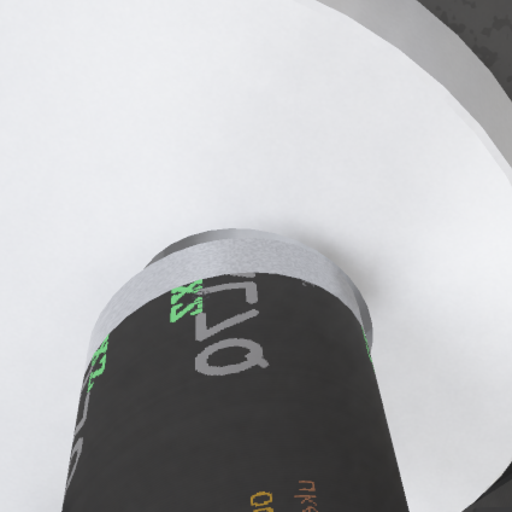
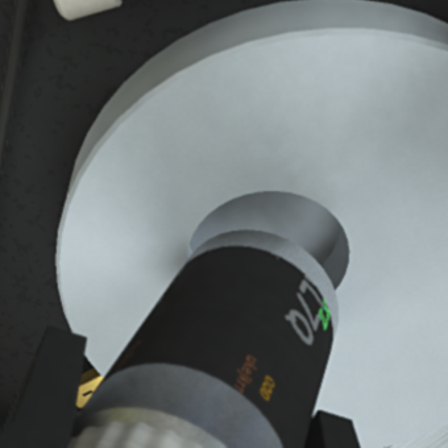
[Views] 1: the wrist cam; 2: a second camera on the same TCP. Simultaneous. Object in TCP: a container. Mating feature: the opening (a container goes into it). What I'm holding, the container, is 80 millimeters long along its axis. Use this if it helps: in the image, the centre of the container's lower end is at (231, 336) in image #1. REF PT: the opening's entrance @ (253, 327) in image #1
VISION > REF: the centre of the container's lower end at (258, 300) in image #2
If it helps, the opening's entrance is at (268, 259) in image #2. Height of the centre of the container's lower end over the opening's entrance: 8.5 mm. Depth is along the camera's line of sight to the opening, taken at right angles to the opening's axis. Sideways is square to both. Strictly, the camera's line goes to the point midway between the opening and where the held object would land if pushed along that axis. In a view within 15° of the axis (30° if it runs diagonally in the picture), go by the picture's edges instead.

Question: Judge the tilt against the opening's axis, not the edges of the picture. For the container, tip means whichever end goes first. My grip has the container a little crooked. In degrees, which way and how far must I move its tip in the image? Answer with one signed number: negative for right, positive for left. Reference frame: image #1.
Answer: -18°

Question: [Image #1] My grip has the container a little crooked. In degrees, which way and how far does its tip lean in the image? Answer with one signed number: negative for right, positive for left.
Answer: 18°

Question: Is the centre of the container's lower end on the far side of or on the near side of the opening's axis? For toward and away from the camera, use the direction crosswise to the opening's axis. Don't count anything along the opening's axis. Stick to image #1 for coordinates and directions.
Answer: Near side

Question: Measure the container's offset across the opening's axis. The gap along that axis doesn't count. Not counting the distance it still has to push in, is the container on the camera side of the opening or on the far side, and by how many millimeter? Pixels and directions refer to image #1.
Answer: On the camera side, 5 mm.
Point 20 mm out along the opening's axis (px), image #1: (207, 426)
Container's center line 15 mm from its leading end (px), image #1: (234, 410)
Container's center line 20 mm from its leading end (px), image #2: (235, 348)
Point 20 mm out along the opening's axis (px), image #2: (275, 316)
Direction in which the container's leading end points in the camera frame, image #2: [0.31, -0.32, 0.90]
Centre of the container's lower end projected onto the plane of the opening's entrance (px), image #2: (256, 277)
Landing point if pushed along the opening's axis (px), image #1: (249, 298)
